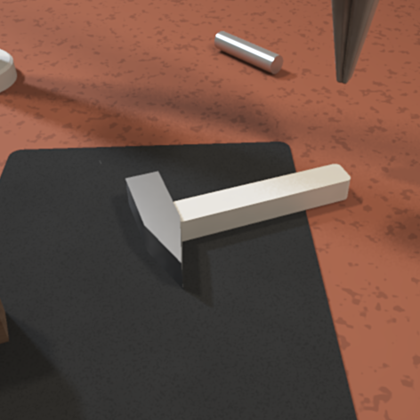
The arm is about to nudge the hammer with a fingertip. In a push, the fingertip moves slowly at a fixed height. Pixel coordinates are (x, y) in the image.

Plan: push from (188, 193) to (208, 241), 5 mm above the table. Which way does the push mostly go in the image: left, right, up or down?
down

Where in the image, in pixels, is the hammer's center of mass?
(166, 218)

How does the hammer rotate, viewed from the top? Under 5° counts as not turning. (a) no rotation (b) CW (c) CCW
b
